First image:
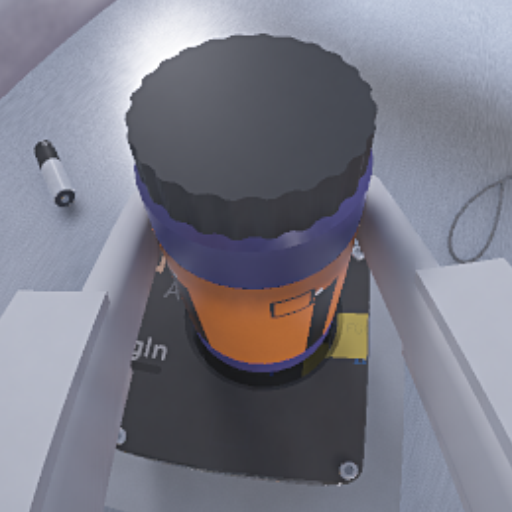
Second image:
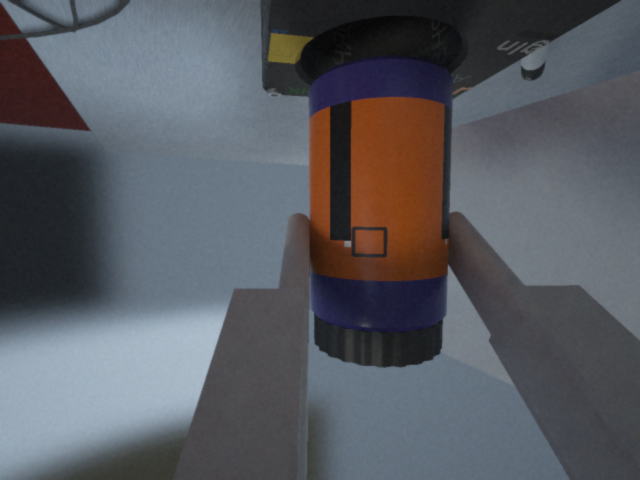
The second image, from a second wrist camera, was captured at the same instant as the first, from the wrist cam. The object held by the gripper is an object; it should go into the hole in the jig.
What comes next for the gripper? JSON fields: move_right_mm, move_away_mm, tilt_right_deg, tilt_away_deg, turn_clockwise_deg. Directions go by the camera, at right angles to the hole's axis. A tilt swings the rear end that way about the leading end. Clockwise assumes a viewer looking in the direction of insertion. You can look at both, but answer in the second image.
{"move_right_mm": -0.3, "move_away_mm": 0.2, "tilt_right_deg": 0, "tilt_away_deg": 0, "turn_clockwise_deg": 0}
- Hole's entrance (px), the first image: (263, 313)
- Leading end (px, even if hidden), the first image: (262, 306)
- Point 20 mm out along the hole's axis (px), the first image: (262, 292)
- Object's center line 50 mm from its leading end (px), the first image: (257, 236)
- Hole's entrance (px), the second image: (377, 66)
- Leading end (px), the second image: (378, 86)
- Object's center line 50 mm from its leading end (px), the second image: (376, 216)
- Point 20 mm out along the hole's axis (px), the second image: (377, 119)
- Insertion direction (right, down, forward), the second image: [-0.01, -1.00, -0.08]
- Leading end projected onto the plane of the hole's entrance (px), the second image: (378, 65)
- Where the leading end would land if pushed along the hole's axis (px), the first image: (263, 314)
